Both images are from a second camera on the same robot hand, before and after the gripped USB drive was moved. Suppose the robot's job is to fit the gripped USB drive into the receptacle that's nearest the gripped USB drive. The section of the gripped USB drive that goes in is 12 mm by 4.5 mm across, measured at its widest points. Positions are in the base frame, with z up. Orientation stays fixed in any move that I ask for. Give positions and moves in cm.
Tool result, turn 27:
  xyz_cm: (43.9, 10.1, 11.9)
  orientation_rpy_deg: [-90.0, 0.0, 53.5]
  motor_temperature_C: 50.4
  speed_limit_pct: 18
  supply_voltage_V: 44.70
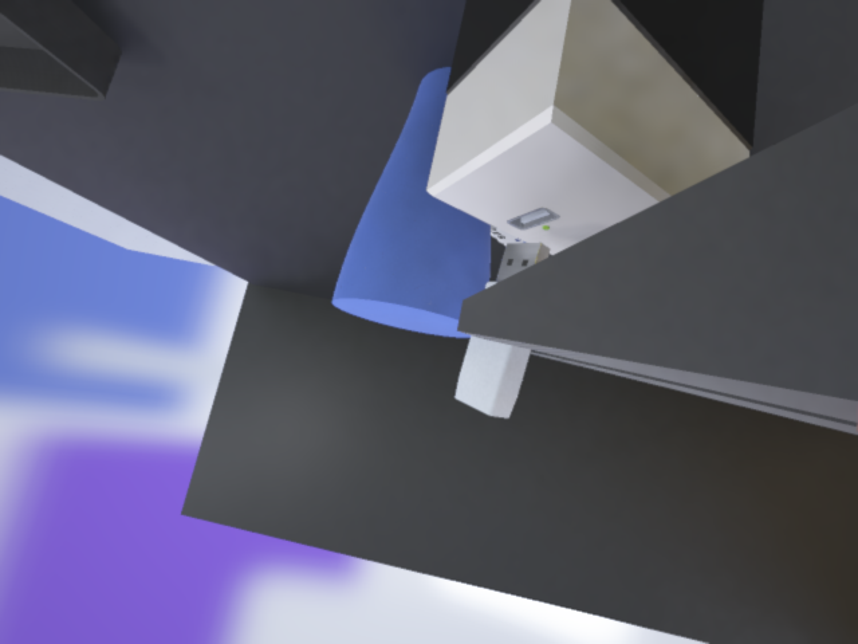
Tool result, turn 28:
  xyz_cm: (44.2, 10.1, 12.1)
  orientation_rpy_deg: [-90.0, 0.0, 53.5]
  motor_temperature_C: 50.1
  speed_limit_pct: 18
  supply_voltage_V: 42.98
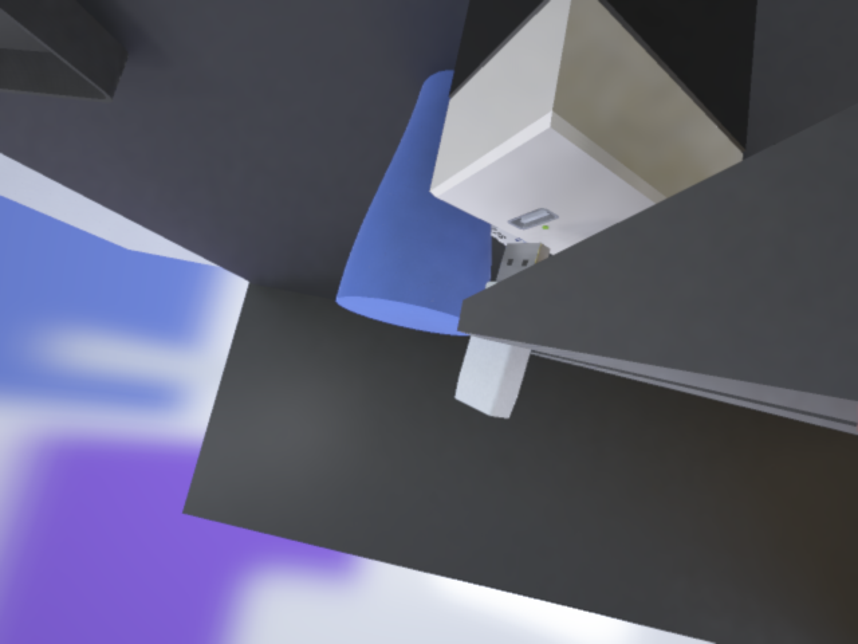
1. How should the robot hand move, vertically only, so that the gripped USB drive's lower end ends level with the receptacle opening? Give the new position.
(44.2, 10.1, 11.3)

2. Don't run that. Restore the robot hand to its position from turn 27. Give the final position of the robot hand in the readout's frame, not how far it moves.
(43.9, 10.1, 11.9)
